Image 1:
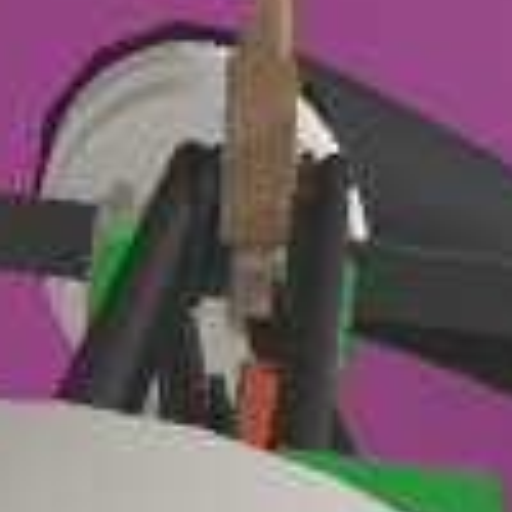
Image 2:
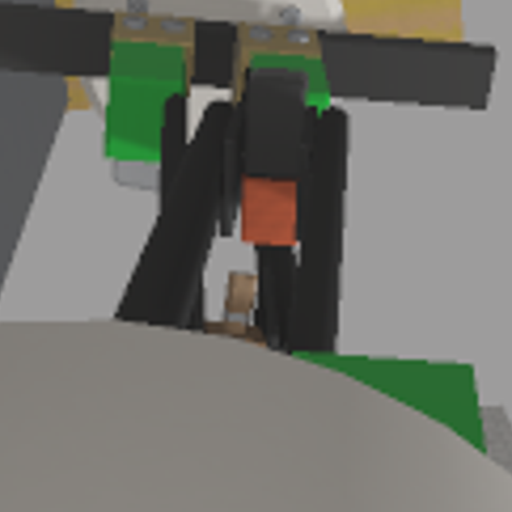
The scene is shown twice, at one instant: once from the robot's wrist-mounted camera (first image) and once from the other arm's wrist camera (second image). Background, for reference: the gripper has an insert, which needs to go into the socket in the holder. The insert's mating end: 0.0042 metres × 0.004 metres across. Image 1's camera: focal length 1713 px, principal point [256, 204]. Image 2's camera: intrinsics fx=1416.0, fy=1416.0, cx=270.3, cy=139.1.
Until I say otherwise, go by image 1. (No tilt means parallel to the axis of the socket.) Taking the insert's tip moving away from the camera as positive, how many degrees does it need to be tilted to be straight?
11°

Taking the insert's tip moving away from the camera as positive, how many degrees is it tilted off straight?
-11°

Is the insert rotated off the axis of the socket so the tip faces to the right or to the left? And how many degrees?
6° right

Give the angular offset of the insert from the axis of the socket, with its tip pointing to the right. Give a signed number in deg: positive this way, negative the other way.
6

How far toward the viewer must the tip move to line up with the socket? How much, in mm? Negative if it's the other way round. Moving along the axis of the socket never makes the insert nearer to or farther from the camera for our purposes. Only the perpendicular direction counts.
1

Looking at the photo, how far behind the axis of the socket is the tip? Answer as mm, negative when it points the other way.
1

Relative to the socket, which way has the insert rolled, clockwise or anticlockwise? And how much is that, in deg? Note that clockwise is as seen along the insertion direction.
Unclear from this view: probably between 18° clockwise and 47° anticlockwise. I'd look again from closer, or from another side.
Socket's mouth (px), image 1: [277, 370]
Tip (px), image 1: [253, 316]
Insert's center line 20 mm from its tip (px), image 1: [260, 142]
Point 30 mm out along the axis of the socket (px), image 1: [317, 108]
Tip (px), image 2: [243, 274]
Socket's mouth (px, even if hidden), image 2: [270, 236]
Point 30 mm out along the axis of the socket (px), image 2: [260, 429]
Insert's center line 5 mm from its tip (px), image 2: [238, 308]
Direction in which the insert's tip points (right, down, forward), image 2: [0.15, -0.99, -0.04]
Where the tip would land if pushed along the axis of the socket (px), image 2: [245, 238]
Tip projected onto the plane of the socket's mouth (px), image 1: [246, 363]
